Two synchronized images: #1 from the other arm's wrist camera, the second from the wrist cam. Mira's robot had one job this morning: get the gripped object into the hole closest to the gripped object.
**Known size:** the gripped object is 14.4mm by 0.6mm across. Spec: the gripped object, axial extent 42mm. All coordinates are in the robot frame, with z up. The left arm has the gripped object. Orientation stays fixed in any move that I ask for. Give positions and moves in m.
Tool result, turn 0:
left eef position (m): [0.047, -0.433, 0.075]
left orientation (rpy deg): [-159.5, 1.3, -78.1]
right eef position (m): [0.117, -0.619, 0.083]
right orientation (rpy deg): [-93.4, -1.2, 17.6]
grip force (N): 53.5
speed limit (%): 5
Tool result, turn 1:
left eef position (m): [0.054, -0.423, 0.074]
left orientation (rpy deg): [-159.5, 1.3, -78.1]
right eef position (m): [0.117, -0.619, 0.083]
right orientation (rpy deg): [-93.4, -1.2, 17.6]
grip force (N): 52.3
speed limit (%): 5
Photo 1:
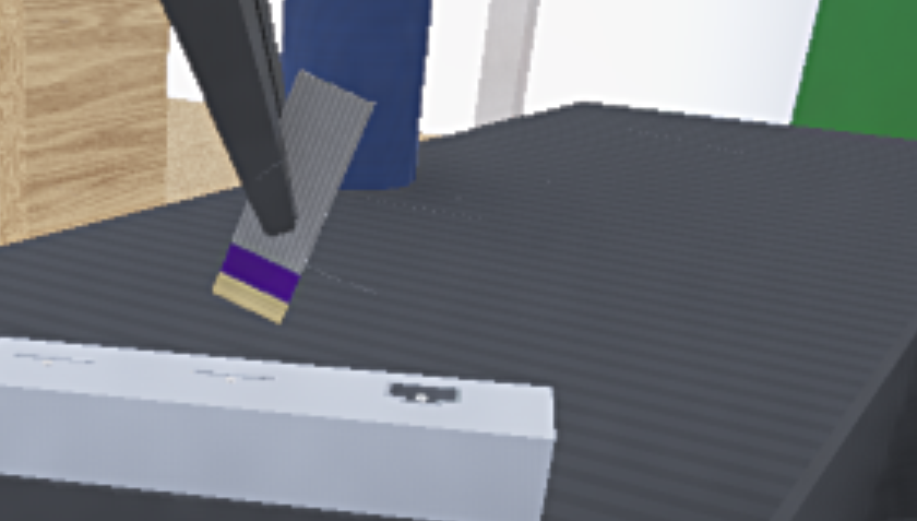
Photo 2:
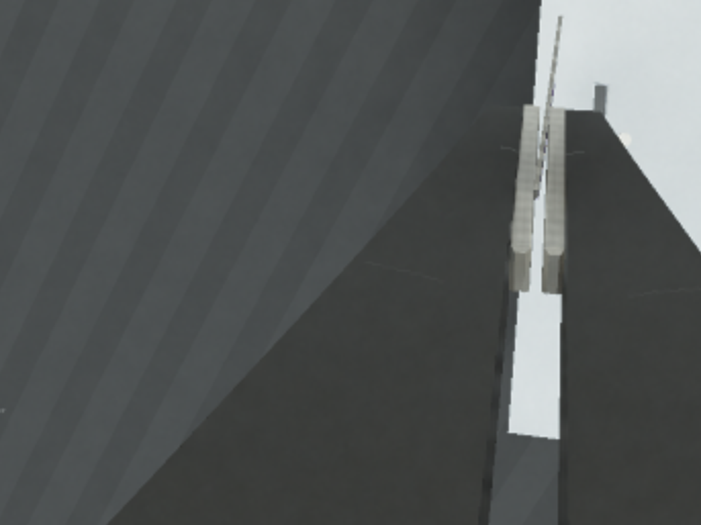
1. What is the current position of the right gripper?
[0.117, -0.619, 0.083]
